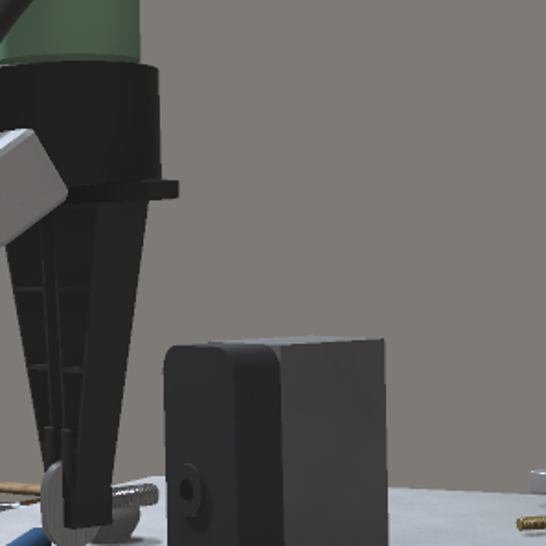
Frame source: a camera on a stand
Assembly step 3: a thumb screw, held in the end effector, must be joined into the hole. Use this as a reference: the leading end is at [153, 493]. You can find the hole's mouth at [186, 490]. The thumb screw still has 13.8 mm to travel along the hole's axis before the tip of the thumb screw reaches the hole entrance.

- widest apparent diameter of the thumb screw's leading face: 22 px
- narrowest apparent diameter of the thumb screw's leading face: 12 px
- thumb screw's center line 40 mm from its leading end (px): [55, 505]
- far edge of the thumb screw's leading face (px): [147, 494]
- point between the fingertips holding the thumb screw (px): [79, 524]
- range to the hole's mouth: 62.2 cm
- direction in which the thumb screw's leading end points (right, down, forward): [0.83, -0.04, 0.55]
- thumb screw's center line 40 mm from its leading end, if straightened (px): [55, 505]
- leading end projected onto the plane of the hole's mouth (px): [185, 490]
